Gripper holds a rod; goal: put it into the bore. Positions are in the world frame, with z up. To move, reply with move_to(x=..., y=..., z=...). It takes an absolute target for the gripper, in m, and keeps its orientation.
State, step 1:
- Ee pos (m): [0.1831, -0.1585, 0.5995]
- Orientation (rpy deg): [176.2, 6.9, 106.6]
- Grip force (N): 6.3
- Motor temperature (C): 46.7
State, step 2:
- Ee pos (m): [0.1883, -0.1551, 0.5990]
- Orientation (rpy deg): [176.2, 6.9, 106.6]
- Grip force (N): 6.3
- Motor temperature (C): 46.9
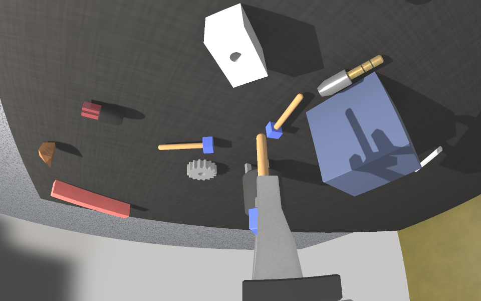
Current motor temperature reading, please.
46.9 C

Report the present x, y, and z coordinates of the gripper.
[0.1883, -0.1551, 0.5990]

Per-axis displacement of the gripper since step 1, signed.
[0.0052, 0.0034, -0.0005]
